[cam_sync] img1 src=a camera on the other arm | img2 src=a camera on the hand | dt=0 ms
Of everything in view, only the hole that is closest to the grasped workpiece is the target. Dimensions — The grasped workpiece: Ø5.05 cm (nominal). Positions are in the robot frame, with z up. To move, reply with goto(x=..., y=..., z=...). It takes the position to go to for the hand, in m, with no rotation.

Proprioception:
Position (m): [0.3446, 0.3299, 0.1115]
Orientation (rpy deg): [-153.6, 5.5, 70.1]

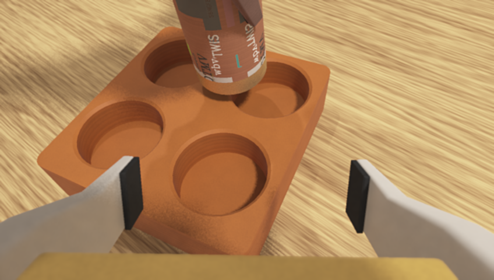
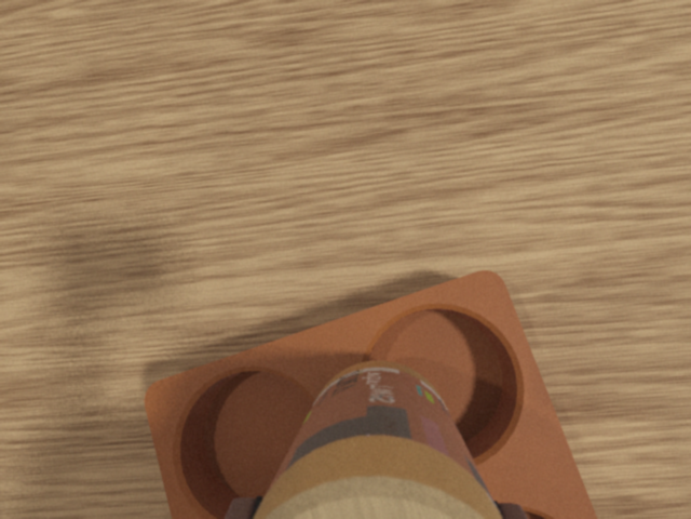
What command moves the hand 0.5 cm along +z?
goto(x=0.3446, y=0.3299, z=0.1165)
